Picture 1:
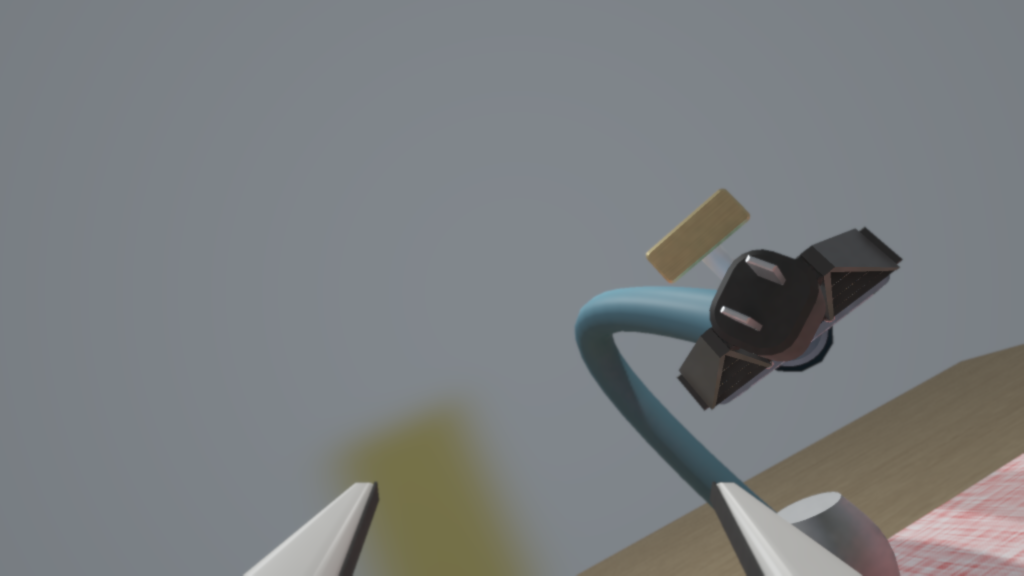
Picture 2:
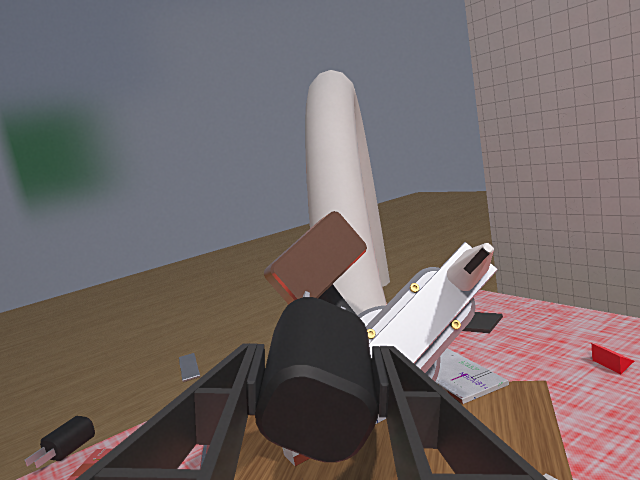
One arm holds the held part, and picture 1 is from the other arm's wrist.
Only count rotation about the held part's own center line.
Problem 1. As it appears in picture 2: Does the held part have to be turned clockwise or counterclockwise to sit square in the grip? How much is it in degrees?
counterclockwise, 24°

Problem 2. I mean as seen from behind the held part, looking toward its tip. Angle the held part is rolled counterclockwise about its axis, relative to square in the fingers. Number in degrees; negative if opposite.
-24

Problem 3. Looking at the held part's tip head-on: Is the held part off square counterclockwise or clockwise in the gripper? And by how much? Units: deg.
counterclockwise, 24°
